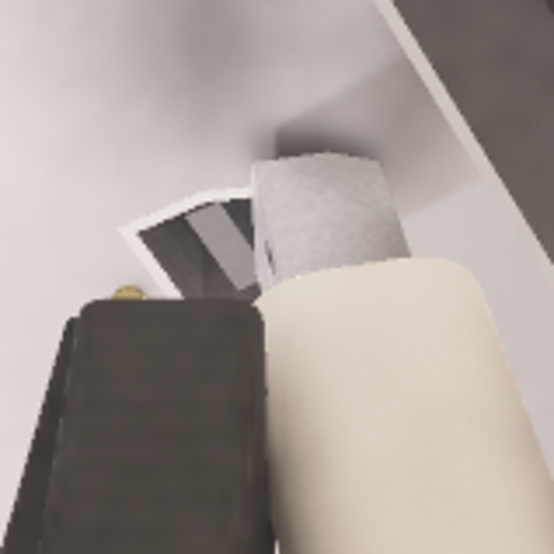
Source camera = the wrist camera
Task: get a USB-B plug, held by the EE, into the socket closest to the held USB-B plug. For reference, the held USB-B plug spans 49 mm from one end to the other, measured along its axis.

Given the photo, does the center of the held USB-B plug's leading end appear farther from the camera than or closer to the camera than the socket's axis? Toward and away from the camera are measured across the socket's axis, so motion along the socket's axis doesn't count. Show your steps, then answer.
Tip at (315, 205), socket at (228, 255)
Gap along the axis ≈ 0.8 mm
Pushed straight in, it lands at (314, 197)
Its miss has a component of 52.9 px closer to the camera
Scale that way ≈ 13.57 px/mm
Offset = 52.9 / 13.57 = 3.9 mm
So: Closer

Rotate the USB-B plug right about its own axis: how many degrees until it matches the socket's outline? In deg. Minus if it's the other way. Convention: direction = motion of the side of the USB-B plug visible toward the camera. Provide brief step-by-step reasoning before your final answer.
Across its tip, its midline runs from (252, 215) to (378, 196)
Matched to the socket, that would run from (259, 235) to (371, 175)
So it's rolled about 26° right
So: -26

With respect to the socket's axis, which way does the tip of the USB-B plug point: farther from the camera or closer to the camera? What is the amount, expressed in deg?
Closer, 2°

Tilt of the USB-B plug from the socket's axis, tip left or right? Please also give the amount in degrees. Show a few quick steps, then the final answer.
Tip at (315, 205)
20 mm back along its center line: (392, 451)
If it were straight, that would be at (334, 448)
The difference has a component of 58.4 px right
At about 19.52 px/mm, that's 58.4 / 19.52 = 3.0 mm
Its back end leans asin(3.0 / 20) = 9° that way, so its tip points left
So: Left, 9°

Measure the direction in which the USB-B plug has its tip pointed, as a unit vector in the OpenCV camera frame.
[-0.23, -0.60, 0.76]

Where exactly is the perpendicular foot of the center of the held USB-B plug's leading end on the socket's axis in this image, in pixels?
(229, 263)

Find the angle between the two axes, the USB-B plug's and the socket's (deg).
9°
